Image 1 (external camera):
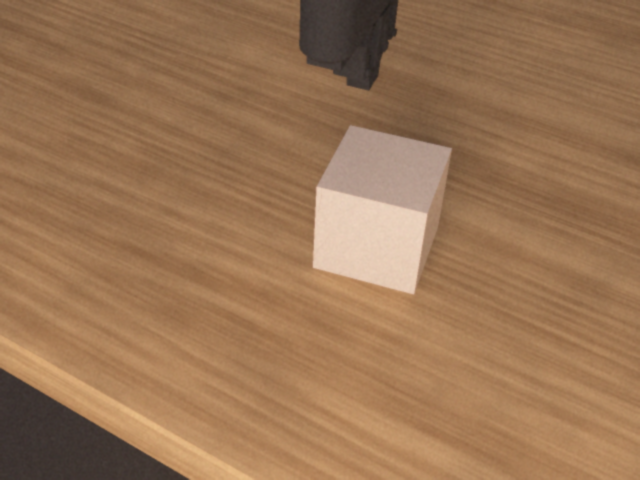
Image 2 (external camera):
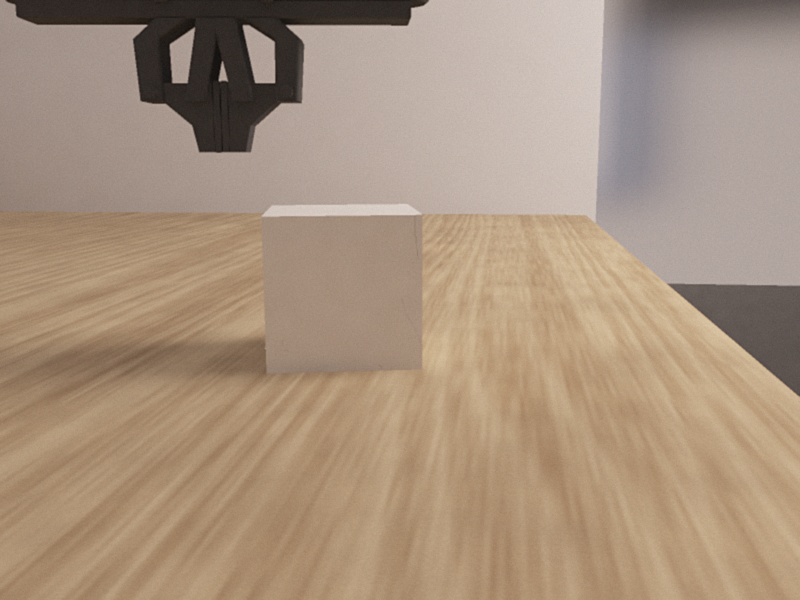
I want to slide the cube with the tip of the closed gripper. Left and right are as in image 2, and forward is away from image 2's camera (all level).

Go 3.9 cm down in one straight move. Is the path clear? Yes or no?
No
